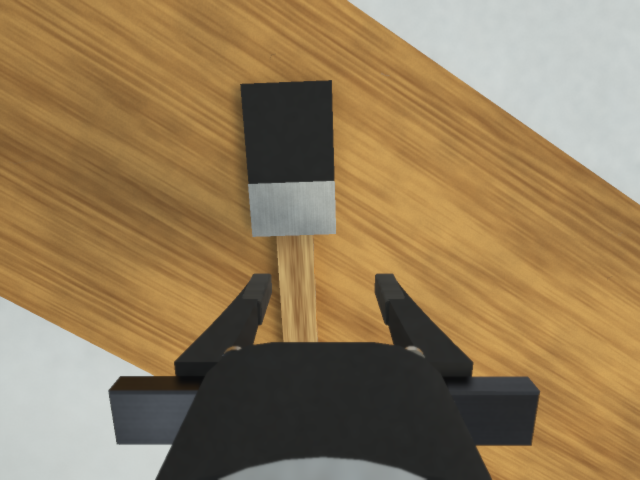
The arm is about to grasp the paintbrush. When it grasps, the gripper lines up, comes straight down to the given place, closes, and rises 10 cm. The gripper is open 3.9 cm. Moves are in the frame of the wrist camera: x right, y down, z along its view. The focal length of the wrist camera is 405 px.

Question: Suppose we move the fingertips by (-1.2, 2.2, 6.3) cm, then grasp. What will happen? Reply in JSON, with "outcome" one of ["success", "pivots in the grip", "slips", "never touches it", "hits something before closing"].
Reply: {"outcome": "success"}

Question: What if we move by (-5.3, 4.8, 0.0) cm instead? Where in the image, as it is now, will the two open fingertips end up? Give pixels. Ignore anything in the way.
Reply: (132, 408) and (235, 409)

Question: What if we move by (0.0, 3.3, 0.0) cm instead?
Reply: (271, 369) and (374, 370)
